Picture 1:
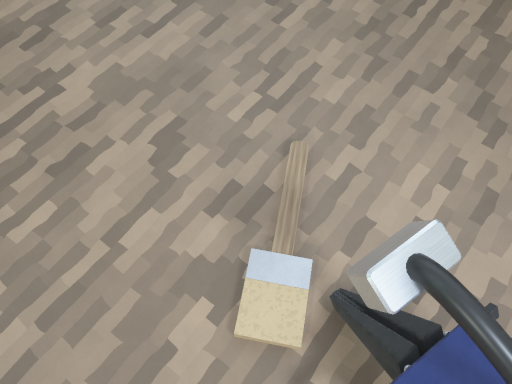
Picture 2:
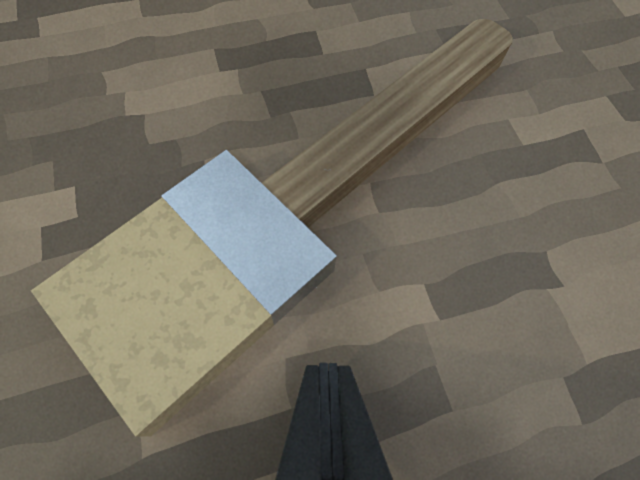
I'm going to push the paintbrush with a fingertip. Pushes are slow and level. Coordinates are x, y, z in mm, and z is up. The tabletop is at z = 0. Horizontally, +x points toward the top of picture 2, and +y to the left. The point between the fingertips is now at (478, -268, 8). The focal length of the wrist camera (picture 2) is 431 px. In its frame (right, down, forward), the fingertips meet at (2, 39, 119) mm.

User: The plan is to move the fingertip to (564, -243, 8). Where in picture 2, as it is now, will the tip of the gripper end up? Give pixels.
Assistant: (255, 127)

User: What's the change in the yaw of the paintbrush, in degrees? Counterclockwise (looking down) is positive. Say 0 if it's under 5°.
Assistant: -18
